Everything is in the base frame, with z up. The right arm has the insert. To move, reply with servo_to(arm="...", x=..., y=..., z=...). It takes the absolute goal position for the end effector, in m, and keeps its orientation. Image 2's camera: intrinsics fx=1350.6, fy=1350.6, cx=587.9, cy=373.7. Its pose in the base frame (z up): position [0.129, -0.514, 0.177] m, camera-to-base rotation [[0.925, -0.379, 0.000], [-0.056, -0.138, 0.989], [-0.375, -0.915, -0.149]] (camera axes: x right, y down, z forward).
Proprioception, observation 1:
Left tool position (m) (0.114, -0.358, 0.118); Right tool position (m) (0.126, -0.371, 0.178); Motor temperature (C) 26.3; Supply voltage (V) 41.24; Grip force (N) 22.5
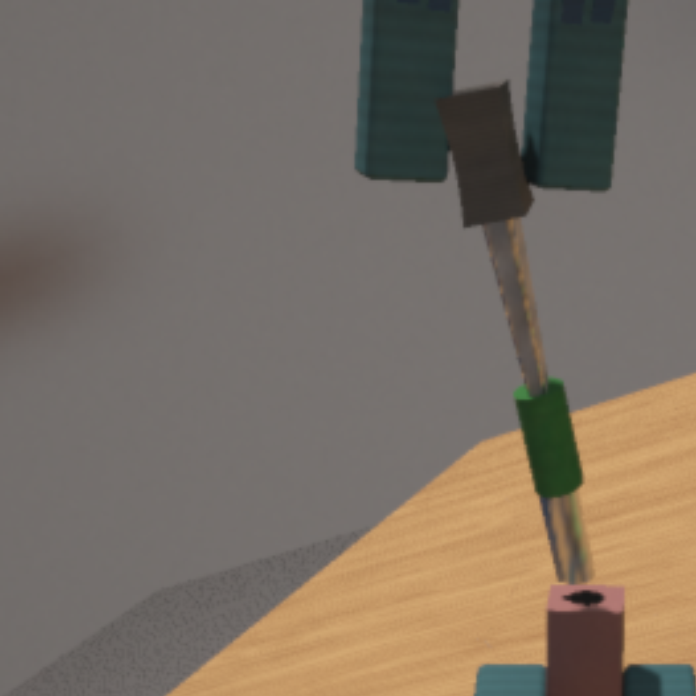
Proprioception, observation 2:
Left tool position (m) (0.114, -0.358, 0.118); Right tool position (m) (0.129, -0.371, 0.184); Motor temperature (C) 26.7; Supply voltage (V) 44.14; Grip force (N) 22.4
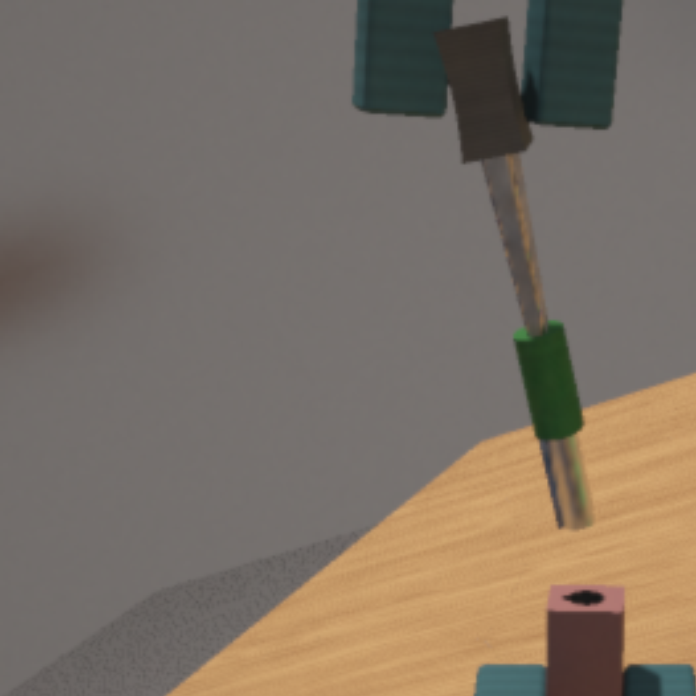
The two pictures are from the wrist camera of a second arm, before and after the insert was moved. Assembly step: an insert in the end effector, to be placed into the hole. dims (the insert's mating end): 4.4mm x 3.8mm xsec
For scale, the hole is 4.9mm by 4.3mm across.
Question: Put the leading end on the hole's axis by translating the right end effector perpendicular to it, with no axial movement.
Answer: servo_to(arm="right", x=0.130, y=-0.368, z=0.184)
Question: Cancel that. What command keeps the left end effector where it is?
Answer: servo_to(arm="left", x=0.114, y=-0.358, z=0.118)
